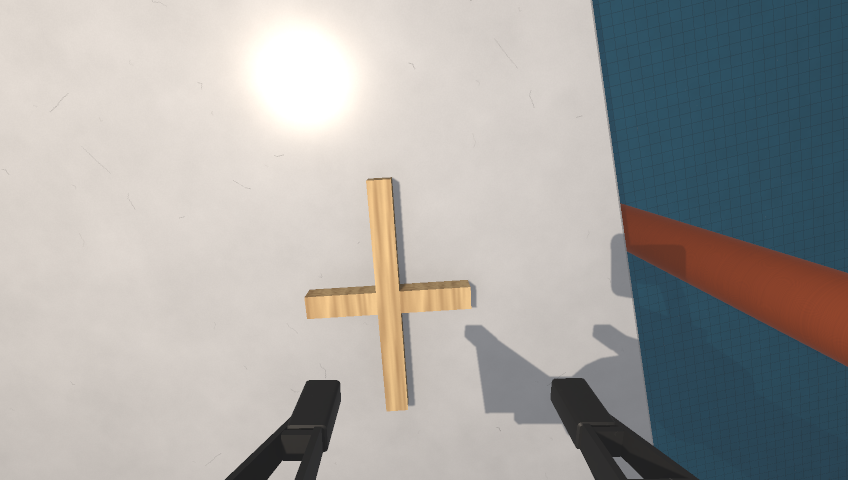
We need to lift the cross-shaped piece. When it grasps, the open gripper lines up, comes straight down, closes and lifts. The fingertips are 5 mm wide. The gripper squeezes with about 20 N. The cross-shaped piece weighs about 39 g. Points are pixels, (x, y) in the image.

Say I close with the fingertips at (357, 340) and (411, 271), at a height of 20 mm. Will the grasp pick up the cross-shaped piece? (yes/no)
no
